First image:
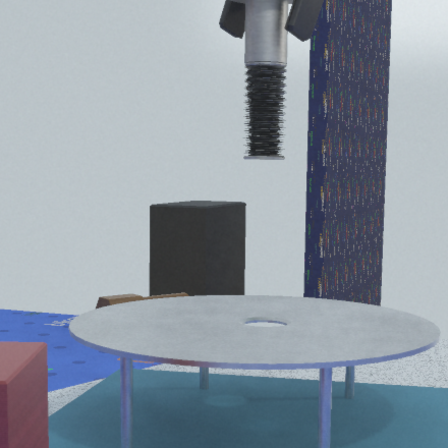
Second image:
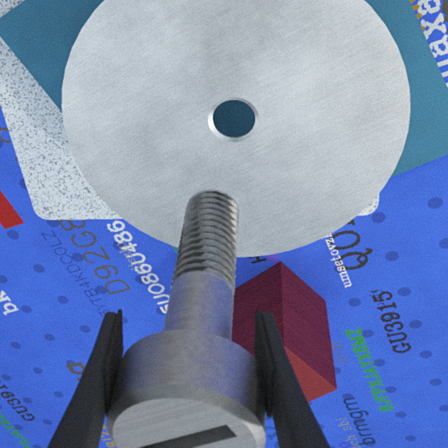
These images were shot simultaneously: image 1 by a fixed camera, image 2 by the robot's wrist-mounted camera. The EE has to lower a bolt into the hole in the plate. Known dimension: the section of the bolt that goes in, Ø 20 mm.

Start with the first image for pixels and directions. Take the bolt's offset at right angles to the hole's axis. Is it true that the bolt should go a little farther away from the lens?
No

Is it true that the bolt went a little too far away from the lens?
Yes

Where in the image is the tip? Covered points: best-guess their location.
(264, 159)

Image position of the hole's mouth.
(264, 321)

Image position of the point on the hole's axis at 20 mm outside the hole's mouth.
(265, 279)

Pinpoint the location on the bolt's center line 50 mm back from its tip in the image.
(266, 48)

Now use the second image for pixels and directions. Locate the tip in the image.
(212, 209)

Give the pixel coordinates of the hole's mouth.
(233, 120)

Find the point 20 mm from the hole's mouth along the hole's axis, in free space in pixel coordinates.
(231, 141)

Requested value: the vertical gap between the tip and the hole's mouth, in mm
74.8 mm

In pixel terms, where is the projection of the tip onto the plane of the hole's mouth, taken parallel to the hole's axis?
(224, 115)

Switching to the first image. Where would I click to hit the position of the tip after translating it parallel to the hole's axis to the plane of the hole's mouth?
(261, 319)

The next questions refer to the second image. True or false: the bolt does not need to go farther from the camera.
False

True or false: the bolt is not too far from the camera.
True
